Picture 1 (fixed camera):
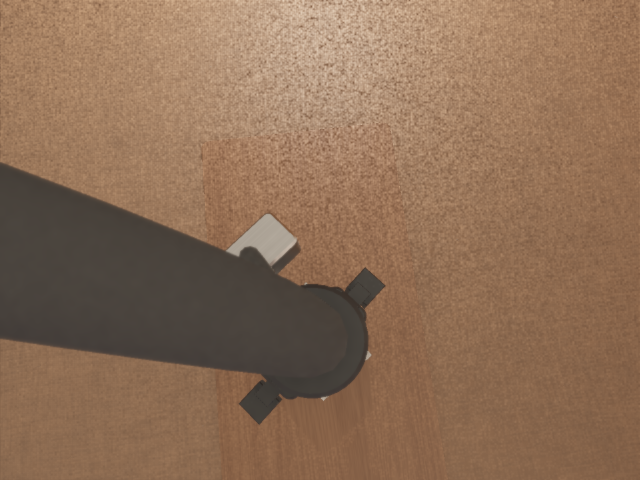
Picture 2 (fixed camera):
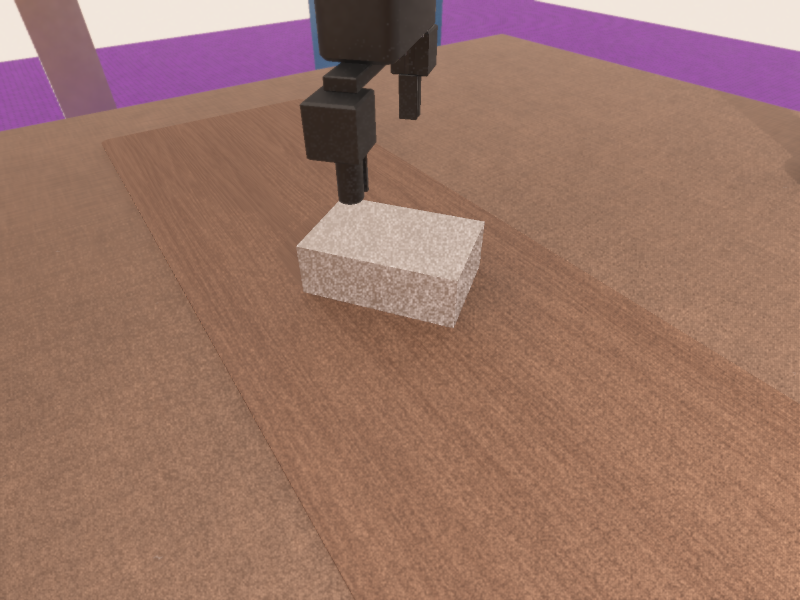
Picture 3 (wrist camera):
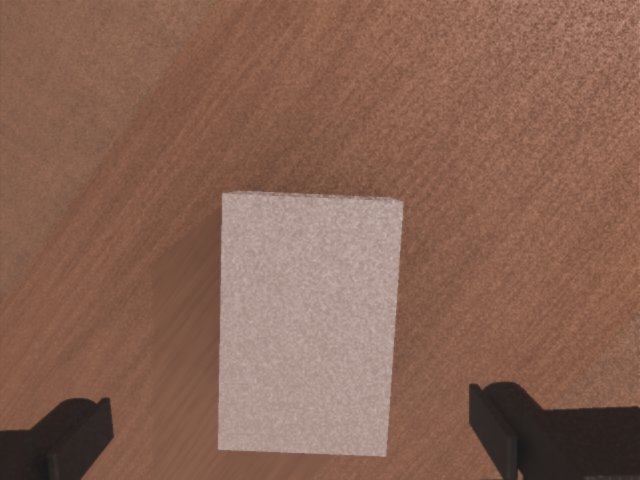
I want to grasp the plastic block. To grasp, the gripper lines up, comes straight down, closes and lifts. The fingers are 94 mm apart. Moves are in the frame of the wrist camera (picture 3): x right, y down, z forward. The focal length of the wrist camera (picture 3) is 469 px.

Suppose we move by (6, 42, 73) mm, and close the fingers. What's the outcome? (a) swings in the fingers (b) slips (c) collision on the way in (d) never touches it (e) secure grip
b
